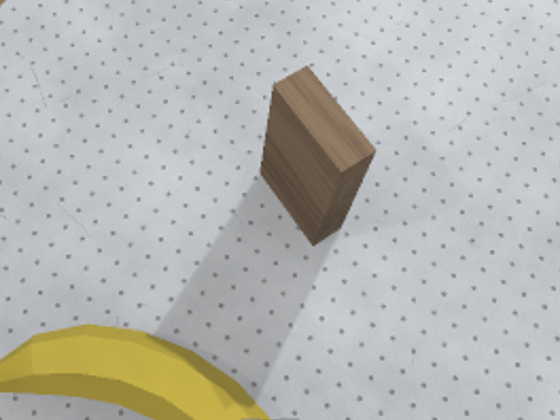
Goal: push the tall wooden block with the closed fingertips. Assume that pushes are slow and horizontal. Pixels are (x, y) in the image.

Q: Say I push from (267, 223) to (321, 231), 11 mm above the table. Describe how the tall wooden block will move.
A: It slides, and turns counterclockwise by about 25° (seen from above).
